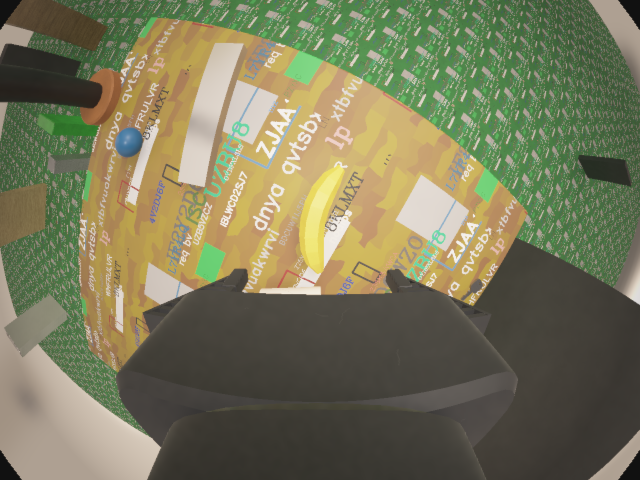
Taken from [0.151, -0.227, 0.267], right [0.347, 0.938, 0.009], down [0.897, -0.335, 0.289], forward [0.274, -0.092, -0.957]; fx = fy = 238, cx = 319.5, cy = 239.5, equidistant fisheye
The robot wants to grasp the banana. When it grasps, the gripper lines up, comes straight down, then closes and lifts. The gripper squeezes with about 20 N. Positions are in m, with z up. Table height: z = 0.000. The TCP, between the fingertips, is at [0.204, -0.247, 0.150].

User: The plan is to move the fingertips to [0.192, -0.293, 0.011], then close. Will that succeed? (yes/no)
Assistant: no

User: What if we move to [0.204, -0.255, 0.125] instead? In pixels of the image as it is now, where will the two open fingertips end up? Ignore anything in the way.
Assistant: [247, 263] and [364, 264]

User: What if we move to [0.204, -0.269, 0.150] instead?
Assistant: [216, 285] and [348, 288]

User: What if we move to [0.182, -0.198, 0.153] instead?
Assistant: [316, 208] and [456, 212]

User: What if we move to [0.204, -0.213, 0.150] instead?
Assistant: [304, 255] and [439, 254]
